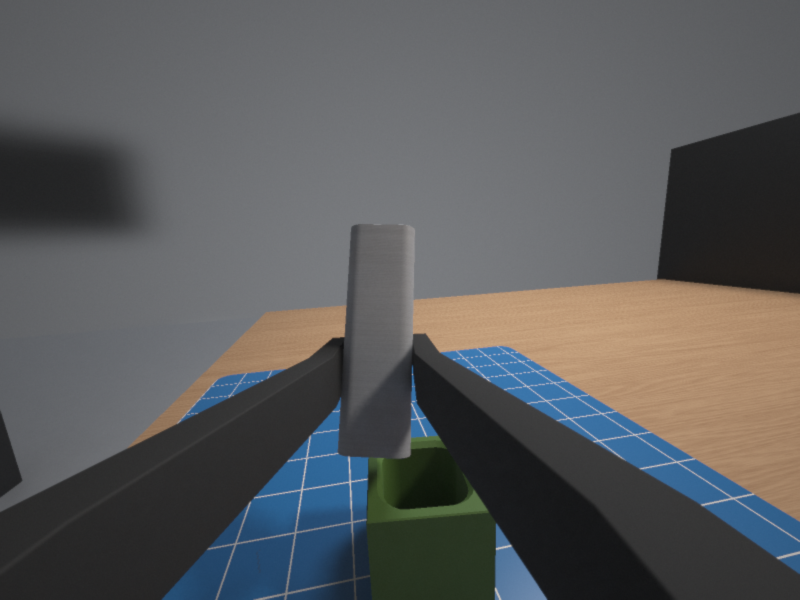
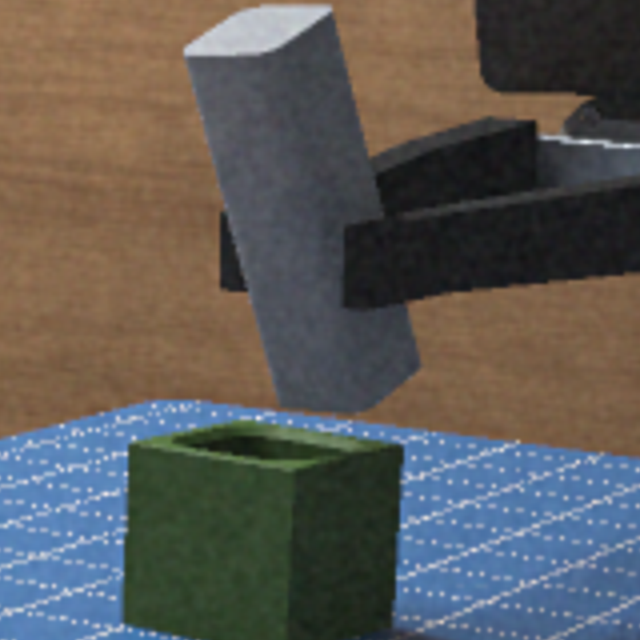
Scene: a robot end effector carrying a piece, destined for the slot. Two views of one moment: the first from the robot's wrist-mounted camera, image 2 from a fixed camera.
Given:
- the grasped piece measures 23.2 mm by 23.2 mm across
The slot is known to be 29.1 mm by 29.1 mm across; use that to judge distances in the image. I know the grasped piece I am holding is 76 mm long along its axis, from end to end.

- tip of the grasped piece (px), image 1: (375, 447)
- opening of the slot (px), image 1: (422, 469)
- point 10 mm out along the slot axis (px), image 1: (421, 445)
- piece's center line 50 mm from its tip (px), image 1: (381, 302)
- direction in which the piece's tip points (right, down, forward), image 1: [-0.03, 0.98, -0.19]
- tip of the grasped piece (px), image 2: (349, 384)
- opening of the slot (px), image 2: (266, 442)
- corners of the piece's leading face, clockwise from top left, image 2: (269, 407), (336, 354), (430, 361), (363, 416)
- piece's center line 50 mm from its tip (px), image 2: (289, 153)
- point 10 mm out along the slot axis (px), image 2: (269, 393)
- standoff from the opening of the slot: 13.4 mm
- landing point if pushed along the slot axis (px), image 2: (346, 451)
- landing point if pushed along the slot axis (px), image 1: (377, 482)
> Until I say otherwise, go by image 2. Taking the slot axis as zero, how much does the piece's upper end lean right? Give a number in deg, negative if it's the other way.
-16
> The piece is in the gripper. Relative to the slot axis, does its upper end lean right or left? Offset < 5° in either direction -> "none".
left
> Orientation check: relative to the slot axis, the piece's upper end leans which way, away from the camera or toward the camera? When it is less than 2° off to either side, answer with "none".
toward
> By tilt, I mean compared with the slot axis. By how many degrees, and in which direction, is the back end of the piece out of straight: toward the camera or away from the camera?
15°, toward the camera
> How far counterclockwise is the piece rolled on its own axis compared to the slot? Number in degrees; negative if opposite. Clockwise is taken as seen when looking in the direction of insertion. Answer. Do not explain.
-4
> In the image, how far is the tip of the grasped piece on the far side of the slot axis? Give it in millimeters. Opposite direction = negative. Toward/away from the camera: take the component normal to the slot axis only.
-5.3
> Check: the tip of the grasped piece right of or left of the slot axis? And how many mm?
right, 15.7 mm
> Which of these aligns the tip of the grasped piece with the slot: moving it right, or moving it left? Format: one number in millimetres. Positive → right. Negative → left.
-15.7
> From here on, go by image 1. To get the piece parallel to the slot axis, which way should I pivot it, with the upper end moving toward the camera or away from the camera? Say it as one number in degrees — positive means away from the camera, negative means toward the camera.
-22
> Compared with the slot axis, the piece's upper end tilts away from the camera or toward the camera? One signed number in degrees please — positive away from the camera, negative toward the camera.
22
